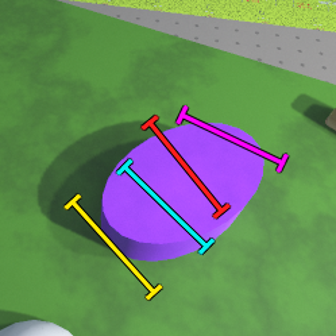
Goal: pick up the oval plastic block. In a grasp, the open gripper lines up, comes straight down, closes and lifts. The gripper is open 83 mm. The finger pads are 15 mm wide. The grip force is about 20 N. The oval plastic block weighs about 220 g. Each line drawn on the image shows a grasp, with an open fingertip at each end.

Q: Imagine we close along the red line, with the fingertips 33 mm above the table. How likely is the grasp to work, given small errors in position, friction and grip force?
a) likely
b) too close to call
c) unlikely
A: c
